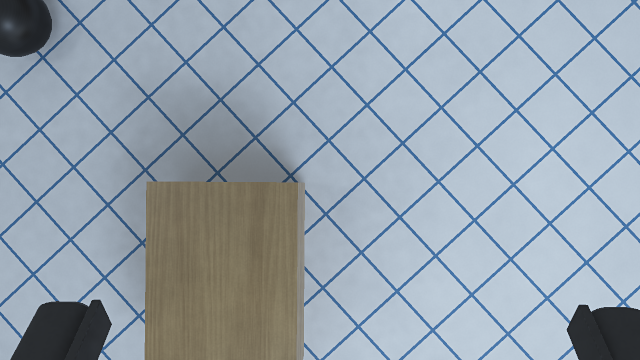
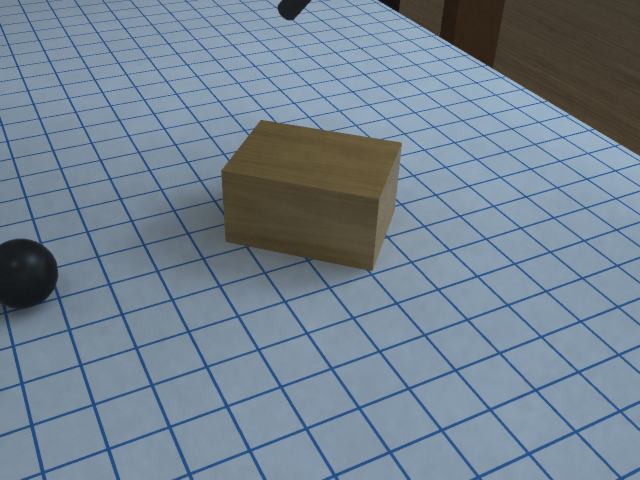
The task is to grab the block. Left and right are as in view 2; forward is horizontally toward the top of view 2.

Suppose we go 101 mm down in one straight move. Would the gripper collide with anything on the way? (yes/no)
yes
